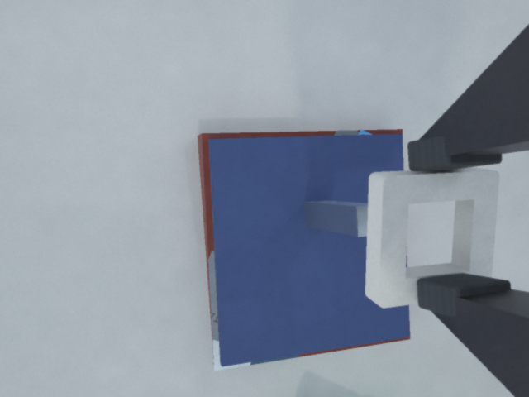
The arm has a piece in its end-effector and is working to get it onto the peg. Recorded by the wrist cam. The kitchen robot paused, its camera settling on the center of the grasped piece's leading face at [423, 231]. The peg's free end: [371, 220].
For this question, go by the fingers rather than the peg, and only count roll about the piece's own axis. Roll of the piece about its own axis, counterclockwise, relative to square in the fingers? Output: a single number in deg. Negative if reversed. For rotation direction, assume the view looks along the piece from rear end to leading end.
0
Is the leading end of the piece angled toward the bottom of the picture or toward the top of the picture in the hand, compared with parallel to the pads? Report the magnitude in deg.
Up, 11 degrees
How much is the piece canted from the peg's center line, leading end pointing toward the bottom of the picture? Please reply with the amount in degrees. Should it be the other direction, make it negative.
-9
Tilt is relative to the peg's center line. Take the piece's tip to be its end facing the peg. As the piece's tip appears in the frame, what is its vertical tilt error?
Tip tilted up
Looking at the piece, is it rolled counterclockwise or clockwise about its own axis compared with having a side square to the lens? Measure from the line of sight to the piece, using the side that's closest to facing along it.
Counterclockwise
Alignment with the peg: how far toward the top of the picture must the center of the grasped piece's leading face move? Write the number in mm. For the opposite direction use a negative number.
1.0
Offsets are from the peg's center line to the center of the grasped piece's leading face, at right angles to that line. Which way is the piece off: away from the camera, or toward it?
away
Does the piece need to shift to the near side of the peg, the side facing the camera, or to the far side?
near
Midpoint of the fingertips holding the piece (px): [437, 222]
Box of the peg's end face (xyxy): [356, 204, 385, 236]
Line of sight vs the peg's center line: 29 degrees
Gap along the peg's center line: 13.5 mm
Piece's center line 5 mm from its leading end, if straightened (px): [436, 233]
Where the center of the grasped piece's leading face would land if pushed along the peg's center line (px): [391, 227]
